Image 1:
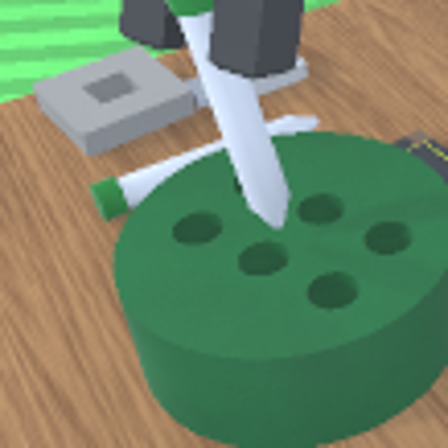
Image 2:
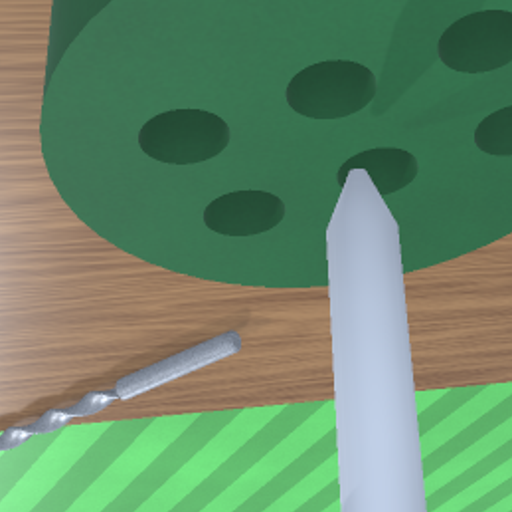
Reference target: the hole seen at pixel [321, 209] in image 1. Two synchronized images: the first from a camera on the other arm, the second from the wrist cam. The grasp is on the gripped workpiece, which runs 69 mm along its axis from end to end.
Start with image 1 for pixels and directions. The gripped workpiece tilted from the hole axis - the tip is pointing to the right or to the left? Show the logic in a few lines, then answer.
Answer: Tip at (278, 225)
50 mm back along its center line: (216, 53)
If it were straight, that would be at (246, 49)
The difference has a component of 29.9 px to the left
At about 4.96 px/mm, that's 29.9 / 4.96 = 6.0 mm
Its rear end leans asin(6.0 / 50) = 7° that way, so its tip points to the right
Answer: Right
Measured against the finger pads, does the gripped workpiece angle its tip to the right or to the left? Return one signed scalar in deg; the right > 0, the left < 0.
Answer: 6
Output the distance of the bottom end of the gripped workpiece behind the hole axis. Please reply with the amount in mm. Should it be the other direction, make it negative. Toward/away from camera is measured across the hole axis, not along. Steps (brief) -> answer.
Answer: Image 1: tip at (278, 225), hole at (321, 209)
Image 2: tip at (357, 172), hole at (331, 90)
Let g be the gap along the axis, d the offset away from image 1's camera, and s the offset to the right in image 1
s ≈ -10.6 mm
In image 1 it looks -2.4 mm out along the axis: 0.77 g + 0.64 d + 0.02 s = -2.4
In image 2 it looks 11.7 mm out along the axis: 0.78 g - 0.32 d - 0.54 s = 11.7
Solving: g = 4.2 mm, d = -8.5 mm
Answer: -8.5
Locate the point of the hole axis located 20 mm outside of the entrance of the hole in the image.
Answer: (312, 146)
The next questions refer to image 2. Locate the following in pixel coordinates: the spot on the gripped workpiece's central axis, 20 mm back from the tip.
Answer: (368, 314)
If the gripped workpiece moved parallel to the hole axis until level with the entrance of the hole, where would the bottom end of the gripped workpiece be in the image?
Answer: (353, 148)
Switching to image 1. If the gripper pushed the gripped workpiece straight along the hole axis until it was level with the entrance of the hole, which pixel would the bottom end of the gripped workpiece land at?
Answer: (280, 238)
